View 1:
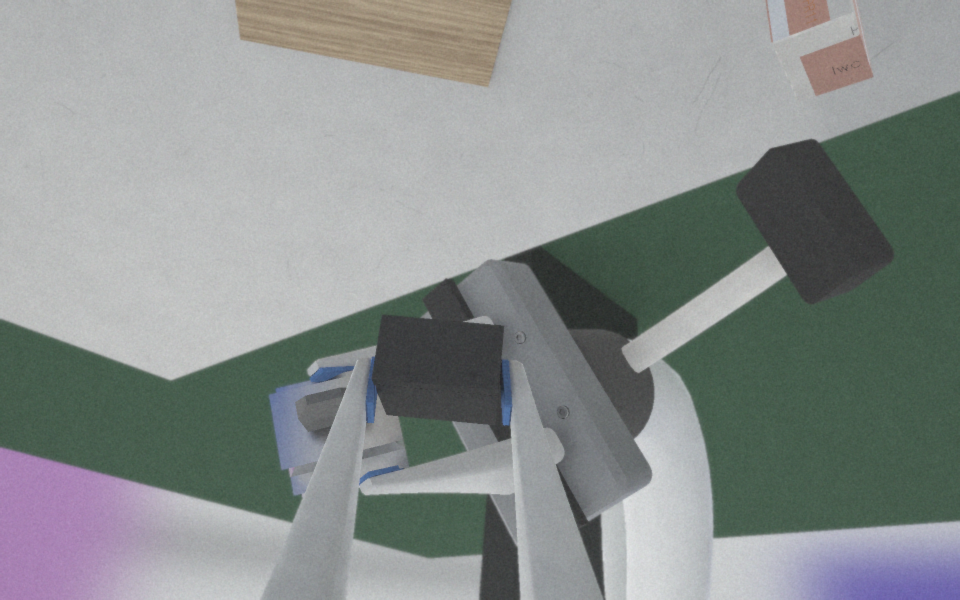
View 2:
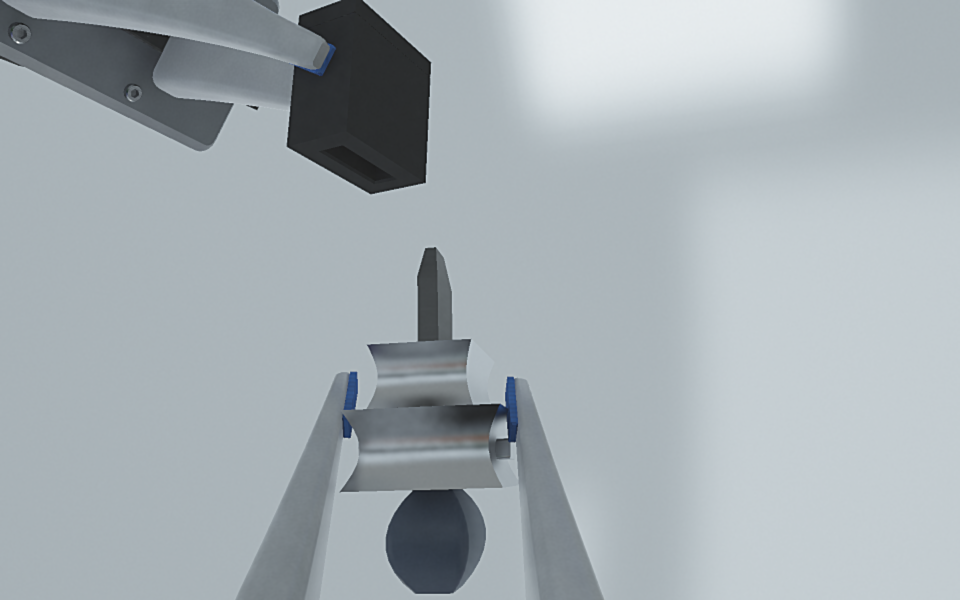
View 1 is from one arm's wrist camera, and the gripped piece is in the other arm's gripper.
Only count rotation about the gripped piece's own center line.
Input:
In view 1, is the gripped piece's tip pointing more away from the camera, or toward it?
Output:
toward
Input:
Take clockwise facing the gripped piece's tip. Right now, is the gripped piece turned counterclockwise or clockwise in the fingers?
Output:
clockwise
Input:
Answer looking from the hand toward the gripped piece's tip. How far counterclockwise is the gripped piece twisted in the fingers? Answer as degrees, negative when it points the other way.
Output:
13
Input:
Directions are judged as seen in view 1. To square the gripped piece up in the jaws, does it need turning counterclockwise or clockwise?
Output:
counterclockwise
